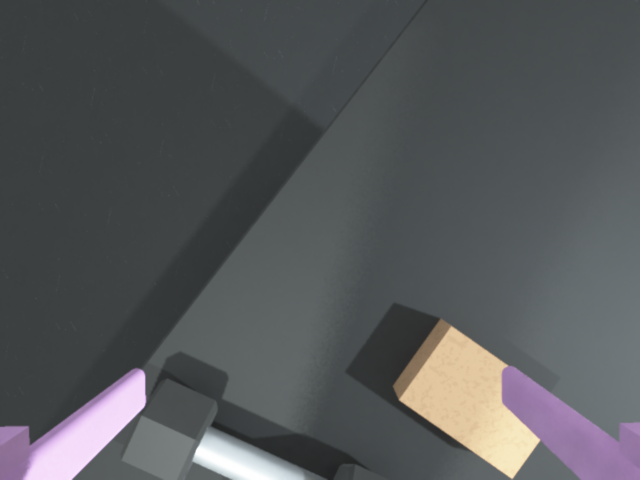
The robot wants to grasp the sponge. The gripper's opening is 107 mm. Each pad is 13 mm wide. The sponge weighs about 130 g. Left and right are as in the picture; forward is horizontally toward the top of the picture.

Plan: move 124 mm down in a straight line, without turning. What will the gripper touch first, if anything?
Nothing
